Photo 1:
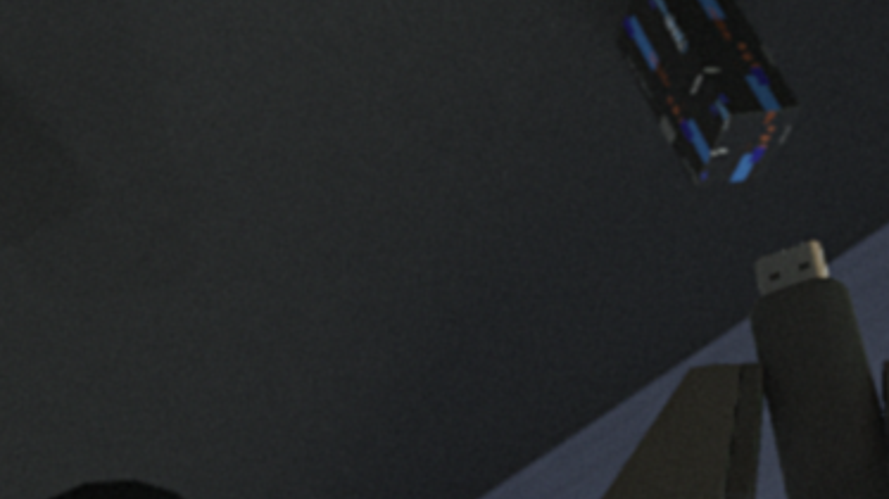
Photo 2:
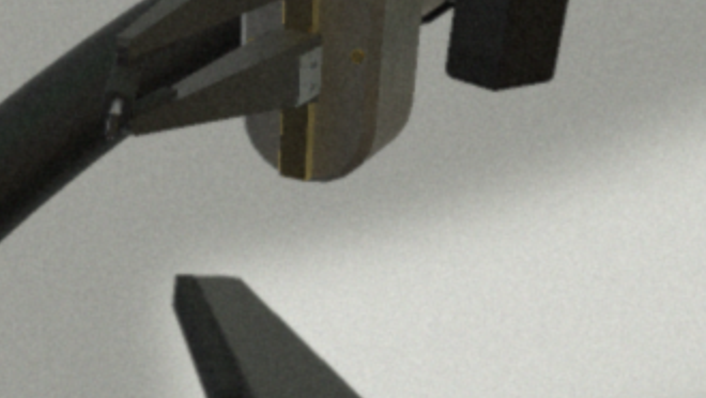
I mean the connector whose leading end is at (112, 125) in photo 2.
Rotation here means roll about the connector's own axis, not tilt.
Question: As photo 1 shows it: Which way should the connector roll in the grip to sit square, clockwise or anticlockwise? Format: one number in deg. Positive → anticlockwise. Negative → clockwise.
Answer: -15.9
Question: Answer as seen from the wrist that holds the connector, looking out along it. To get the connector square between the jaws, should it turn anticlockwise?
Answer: no
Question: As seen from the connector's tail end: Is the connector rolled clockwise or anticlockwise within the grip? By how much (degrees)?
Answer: anticlockwise, 15.9 degrees
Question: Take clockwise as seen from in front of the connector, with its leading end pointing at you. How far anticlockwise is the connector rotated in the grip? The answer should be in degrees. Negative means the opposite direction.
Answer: -15.9
